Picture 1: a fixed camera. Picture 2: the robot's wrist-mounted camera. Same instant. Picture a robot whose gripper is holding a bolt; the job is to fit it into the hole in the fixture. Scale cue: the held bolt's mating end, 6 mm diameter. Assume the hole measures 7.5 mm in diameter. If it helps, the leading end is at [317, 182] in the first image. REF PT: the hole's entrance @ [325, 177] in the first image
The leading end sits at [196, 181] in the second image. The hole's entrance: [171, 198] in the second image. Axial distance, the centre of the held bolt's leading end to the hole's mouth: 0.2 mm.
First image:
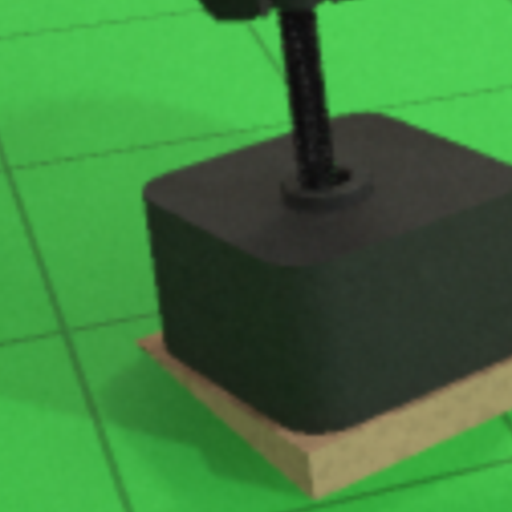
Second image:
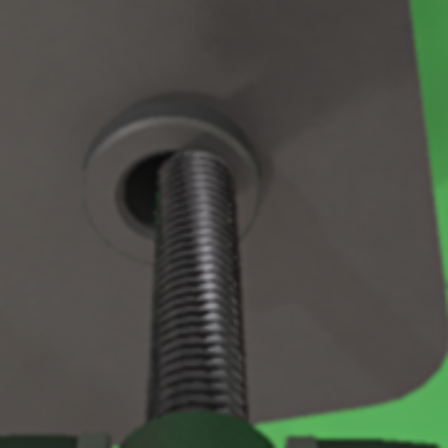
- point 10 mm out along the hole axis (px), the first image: [318, 116]
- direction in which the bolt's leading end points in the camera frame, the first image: [0.07, 0.95, 0.31]
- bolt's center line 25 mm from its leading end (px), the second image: [197, 419]
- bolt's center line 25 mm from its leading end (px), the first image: [298, 27]
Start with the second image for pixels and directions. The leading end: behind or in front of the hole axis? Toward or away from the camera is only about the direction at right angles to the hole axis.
in front
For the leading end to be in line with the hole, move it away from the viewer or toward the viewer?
away
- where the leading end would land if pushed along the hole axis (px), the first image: [317, 183]
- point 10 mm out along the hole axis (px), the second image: [167, 279]
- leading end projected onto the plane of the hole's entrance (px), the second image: [196, 179]
